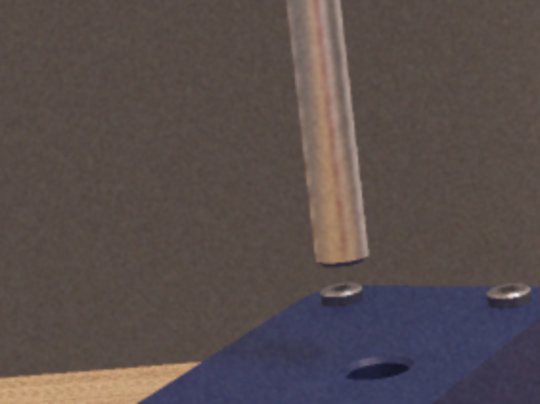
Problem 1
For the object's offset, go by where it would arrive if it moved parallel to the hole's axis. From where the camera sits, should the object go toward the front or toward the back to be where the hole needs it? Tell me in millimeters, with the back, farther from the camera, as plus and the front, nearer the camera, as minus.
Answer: -4.3 mm

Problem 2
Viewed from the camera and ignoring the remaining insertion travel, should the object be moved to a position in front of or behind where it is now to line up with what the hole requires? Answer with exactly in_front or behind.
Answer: in_front

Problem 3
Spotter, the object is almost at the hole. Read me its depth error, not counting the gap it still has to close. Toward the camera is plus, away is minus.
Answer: -4.3 mm

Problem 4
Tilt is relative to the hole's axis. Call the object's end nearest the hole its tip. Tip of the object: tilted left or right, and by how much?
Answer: Left by 2°

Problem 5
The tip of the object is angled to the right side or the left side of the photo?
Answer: It is angled to the left side.

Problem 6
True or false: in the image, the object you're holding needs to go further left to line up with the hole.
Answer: False

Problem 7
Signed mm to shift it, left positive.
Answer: -1.9 mm

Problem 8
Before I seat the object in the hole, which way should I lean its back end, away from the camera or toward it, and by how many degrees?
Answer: Toward the camera, by 4 degrees.

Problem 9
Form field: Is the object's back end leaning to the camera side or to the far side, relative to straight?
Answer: The back end leans 4° to the far side.

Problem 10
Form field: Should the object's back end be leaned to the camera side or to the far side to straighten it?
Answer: The back end should be leaned 4° to the camera side.
